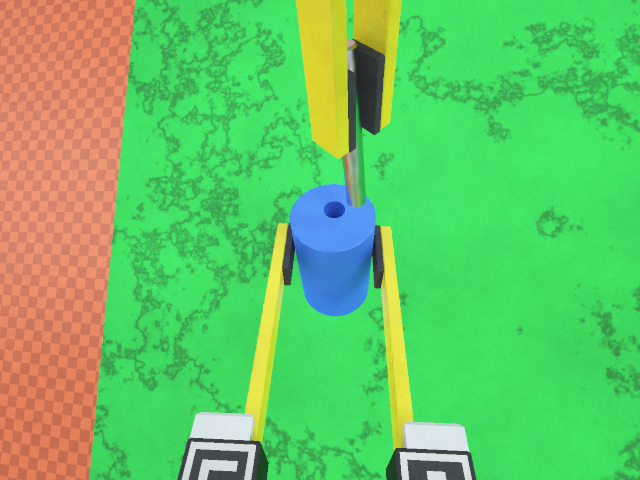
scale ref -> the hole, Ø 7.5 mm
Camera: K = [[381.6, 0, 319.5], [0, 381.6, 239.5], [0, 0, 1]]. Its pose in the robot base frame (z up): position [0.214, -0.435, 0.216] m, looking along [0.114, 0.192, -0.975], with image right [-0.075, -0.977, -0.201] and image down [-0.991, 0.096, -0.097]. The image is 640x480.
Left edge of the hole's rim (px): (323, 209)
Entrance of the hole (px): (334, 209)
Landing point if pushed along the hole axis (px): (355, 220)

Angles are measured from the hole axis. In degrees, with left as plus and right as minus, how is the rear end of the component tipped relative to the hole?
+5°

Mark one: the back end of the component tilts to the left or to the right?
left
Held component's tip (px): (356, 201)

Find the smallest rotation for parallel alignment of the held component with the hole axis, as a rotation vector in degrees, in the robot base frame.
[4, -7, -3]
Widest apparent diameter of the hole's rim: 22 px
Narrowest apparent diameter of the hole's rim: 17 px
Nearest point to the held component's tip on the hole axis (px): (333, 190)

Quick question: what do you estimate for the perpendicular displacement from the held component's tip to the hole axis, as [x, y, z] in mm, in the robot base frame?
[4.8, 7.2, -1.3]
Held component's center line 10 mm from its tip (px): (354, 177)

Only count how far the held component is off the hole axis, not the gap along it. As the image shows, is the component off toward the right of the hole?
Yes

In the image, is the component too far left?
No

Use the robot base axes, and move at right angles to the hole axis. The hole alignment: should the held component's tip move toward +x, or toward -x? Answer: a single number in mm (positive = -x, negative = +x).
-4.8

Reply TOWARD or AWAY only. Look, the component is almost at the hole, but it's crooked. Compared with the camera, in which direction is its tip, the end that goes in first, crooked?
TOWARD
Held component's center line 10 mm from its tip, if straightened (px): (357, 179)

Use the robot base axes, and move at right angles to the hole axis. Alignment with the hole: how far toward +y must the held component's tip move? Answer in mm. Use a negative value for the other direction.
7.2
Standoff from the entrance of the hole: 9.8 mm
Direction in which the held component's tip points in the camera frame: [0.13, 0.66, 0.74]

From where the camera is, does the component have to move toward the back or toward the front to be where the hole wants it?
back

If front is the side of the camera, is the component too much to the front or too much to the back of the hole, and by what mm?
Too much to the front, 4.8 mm.
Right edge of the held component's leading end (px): (364, 201)
